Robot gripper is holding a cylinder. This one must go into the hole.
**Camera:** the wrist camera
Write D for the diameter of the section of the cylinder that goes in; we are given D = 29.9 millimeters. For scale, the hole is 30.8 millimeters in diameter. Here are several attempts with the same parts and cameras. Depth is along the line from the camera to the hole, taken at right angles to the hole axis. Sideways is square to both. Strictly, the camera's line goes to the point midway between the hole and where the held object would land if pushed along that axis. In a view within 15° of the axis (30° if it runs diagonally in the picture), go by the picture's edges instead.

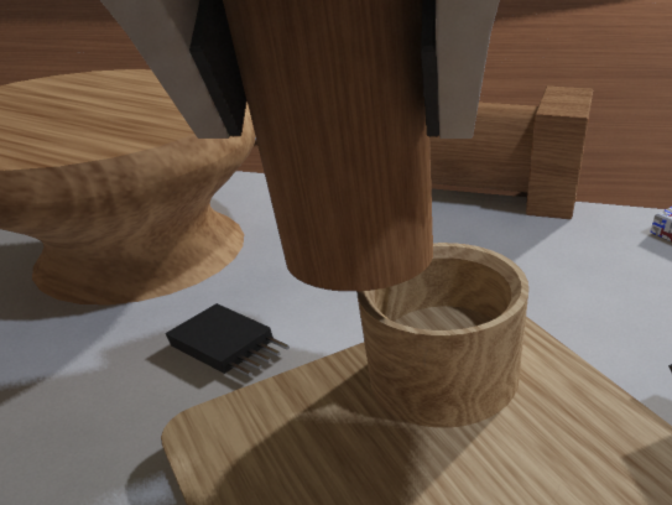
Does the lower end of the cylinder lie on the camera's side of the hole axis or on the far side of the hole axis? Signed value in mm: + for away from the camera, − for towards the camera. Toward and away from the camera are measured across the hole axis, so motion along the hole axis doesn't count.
-1.5

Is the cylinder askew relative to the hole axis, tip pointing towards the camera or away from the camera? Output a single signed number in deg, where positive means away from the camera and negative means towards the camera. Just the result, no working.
-2

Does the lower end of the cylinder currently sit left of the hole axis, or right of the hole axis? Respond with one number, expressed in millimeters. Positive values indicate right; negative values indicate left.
-16.9
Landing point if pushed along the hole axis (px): (365, 292)

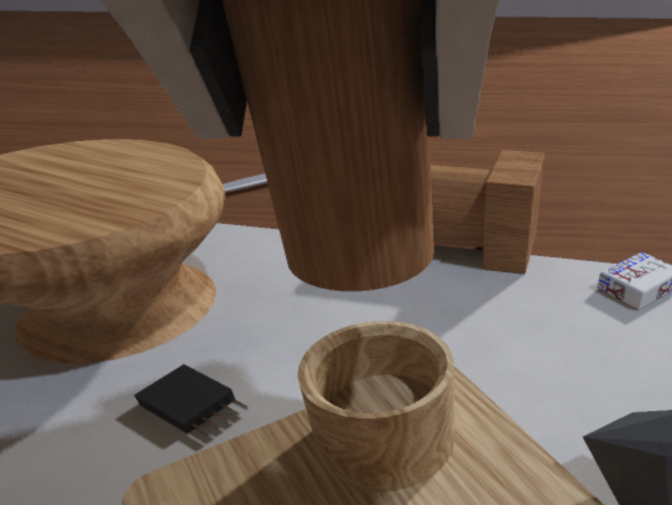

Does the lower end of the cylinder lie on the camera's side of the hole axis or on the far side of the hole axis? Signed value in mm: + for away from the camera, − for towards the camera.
0.0

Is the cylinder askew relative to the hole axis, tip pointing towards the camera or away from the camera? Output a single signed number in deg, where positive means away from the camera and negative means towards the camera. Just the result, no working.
0

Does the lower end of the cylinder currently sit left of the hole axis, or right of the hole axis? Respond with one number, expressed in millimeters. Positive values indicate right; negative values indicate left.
0.0
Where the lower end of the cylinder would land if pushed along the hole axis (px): (376, 364)

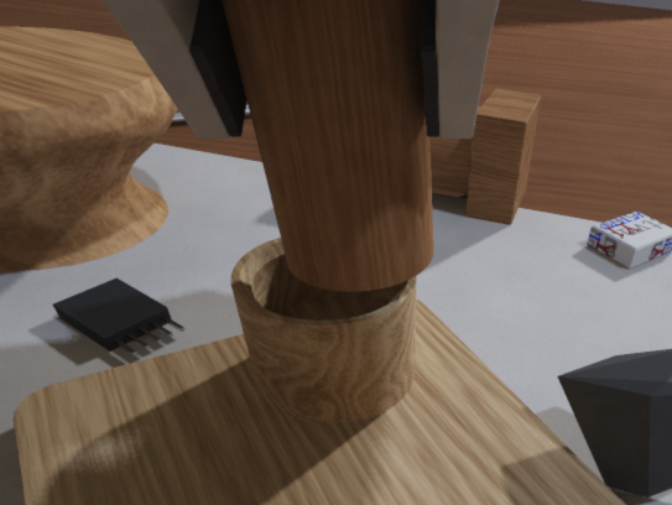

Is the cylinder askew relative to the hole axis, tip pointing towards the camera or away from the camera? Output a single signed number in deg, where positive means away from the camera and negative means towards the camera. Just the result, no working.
-1

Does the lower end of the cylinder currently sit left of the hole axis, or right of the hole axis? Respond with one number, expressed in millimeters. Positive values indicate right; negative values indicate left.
7.5
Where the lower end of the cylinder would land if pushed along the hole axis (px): (362, 273)

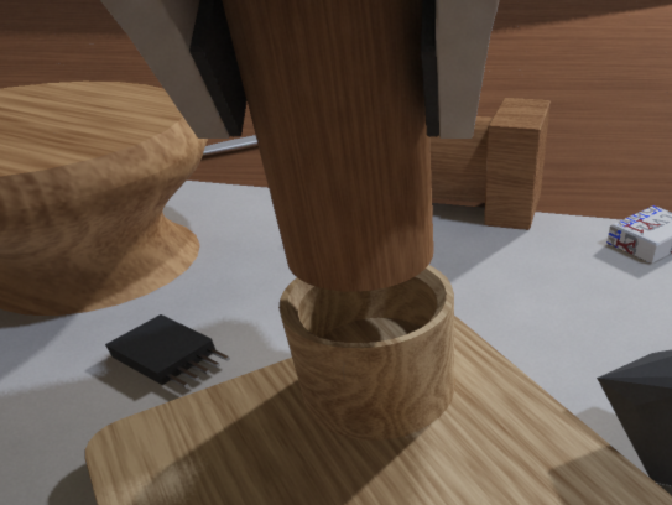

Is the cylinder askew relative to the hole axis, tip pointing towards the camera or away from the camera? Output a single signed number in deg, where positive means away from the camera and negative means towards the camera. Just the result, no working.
0

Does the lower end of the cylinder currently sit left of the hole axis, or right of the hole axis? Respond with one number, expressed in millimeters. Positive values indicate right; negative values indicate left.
-0.1
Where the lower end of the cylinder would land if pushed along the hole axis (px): (367, 296)

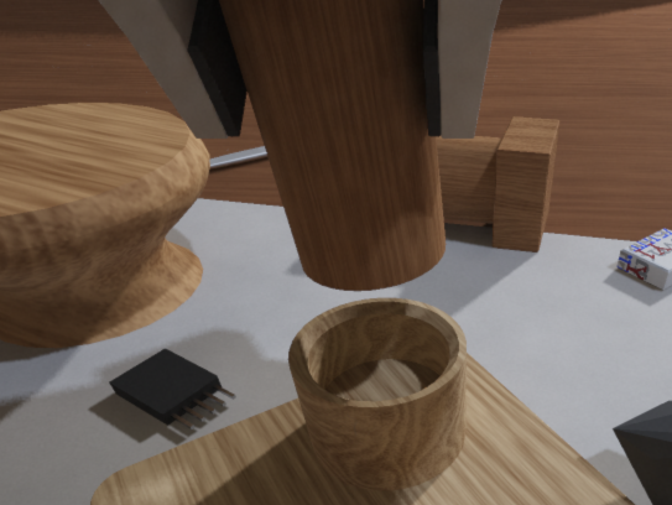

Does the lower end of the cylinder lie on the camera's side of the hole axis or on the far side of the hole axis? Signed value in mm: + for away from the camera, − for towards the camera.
11.1

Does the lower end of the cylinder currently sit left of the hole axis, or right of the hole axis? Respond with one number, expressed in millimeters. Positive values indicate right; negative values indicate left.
1.6
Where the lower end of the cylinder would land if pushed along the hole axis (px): (381, 316)

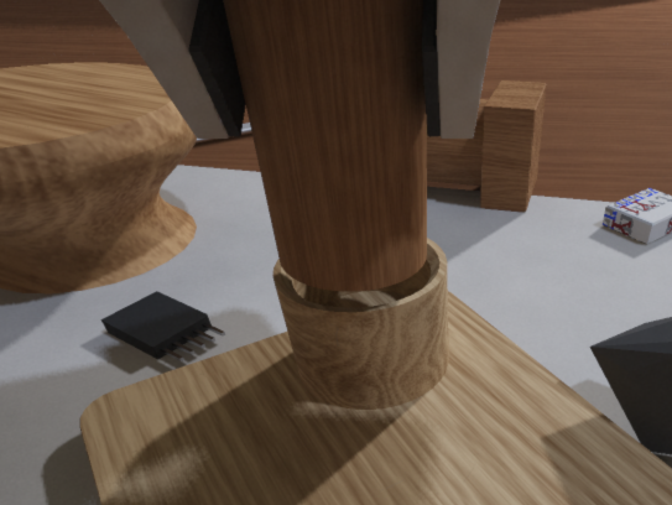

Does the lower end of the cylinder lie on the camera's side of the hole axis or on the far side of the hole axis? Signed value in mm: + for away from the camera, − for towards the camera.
-5.4

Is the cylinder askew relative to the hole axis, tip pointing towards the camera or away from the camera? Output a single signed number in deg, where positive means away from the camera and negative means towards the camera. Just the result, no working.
1

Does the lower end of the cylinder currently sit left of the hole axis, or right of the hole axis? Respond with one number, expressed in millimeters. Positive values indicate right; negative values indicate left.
-1.1
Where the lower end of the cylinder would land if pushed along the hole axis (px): (357, 277)

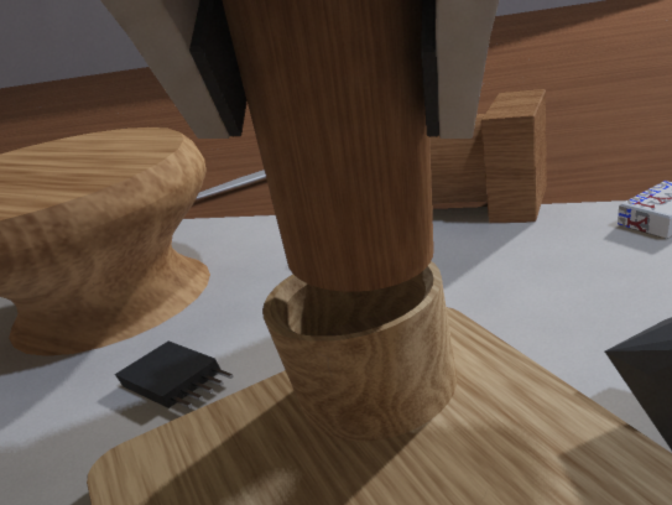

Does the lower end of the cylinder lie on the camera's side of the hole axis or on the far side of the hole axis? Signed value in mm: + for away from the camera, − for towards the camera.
2.3

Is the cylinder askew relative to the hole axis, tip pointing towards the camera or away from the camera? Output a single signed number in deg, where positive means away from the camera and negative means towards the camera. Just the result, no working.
4

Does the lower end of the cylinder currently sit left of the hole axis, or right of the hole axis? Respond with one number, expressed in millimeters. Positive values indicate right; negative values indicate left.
3.8
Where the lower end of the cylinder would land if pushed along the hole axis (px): (368, 281)

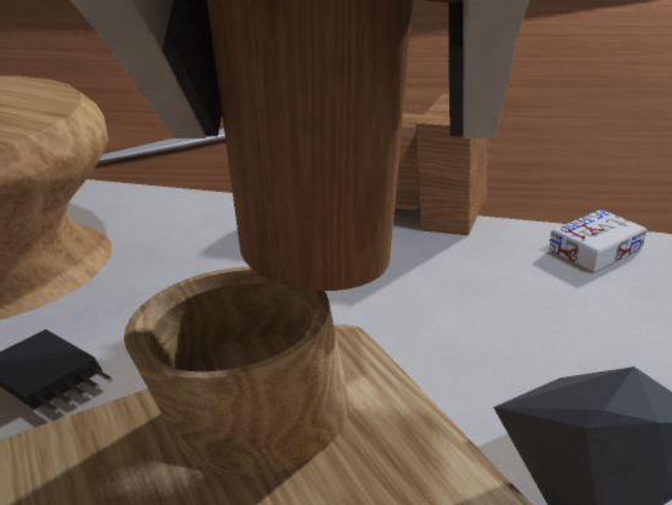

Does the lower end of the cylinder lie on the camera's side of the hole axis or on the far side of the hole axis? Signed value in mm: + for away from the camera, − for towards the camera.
9.5

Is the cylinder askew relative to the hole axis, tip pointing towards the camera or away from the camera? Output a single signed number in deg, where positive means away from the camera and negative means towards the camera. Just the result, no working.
5

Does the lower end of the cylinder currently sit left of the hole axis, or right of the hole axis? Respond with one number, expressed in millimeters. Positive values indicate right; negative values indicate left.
19.6
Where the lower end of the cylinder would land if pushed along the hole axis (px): (322, 273)
